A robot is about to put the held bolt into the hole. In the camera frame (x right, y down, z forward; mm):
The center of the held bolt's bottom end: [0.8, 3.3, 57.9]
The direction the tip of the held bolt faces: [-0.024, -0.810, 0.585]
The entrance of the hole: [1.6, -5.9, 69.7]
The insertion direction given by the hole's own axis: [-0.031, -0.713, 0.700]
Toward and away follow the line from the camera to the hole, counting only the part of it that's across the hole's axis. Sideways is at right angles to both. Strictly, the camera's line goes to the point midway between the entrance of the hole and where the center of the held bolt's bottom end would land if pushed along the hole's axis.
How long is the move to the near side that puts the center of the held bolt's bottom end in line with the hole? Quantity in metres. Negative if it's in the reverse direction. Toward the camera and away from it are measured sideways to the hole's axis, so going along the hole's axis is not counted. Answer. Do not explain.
-0.0021
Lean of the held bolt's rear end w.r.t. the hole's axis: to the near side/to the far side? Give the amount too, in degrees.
Far side, 9 deg
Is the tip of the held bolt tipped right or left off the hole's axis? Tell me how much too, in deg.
Right, 1 deg
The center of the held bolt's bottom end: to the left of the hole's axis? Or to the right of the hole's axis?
Left
